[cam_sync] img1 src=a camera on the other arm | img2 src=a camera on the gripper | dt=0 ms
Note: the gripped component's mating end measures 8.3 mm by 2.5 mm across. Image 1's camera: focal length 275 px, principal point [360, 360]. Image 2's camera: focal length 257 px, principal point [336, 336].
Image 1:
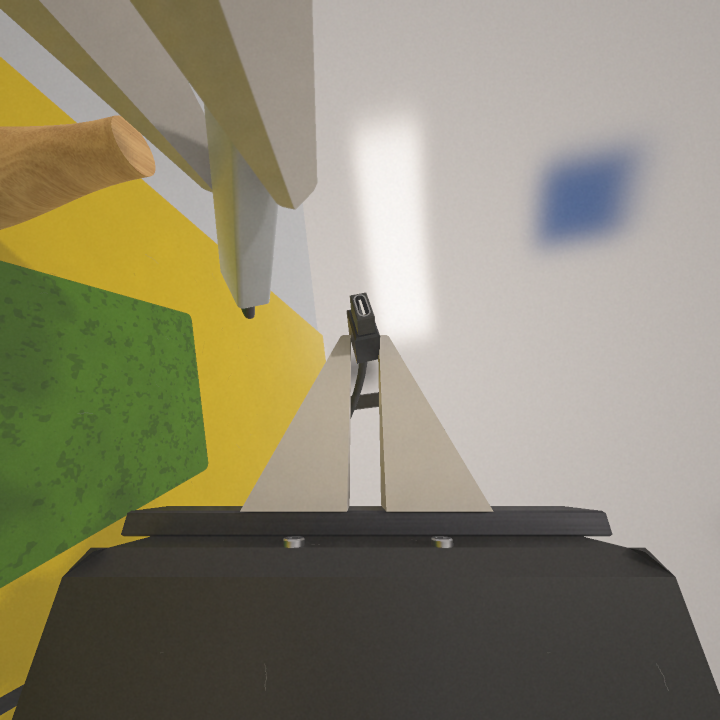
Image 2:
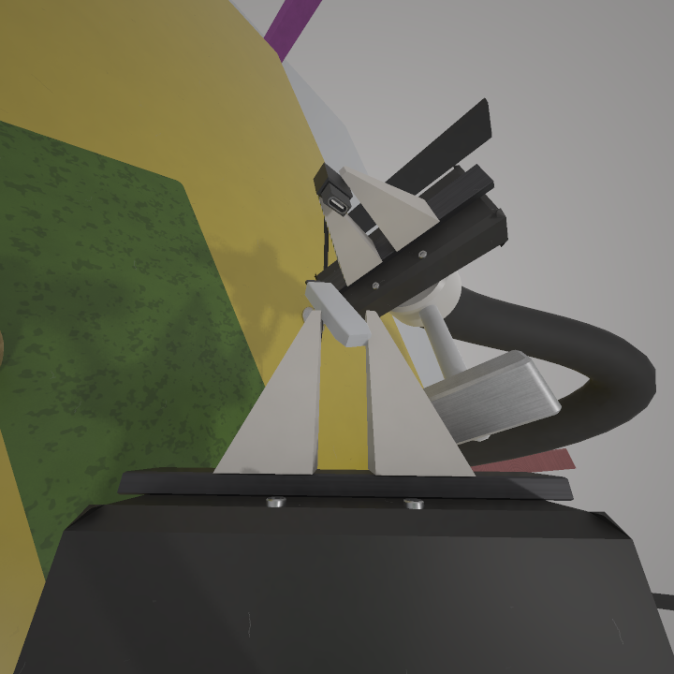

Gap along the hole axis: 14.9 mm
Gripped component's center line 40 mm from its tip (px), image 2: [349, 328]
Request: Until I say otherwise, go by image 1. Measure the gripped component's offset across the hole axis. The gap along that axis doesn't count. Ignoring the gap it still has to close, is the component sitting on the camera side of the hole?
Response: Yes
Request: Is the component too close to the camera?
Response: Yes.
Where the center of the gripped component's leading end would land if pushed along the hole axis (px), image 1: [264, 341]
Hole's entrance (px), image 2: [337, 205]
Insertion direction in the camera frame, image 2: [-0.15, -0.82, 0.56]
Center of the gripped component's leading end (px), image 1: [245, 307]
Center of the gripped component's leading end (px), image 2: [312, 282]
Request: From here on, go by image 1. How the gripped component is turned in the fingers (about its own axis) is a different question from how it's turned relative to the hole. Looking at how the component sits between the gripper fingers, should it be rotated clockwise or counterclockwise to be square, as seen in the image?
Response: Counterclockwise
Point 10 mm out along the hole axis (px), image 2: [341, 218]
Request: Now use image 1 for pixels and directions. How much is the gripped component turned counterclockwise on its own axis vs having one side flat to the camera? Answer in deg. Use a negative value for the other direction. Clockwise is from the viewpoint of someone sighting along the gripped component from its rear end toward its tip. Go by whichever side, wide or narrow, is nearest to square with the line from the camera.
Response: +20
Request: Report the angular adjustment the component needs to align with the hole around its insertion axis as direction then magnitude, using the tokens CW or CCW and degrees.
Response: CW 19
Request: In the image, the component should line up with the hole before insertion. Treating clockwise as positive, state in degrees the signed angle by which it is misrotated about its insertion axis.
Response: -19°
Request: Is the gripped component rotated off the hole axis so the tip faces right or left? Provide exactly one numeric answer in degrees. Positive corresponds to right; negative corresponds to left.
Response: -20
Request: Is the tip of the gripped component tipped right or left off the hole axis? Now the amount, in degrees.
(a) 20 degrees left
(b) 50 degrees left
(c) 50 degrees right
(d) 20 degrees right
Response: a
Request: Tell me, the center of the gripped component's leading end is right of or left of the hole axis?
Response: Left
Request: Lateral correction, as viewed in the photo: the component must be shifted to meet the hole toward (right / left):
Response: Right
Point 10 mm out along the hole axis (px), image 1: [360, 281]
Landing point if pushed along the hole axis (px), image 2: [310, 262]
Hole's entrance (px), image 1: [361, 305]
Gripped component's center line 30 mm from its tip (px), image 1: [244, 190]
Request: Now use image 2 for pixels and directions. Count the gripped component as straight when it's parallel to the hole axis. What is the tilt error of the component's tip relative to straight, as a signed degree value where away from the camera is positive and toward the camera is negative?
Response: +11°
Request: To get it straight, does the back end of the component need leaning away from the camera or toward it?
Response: Away from the camera
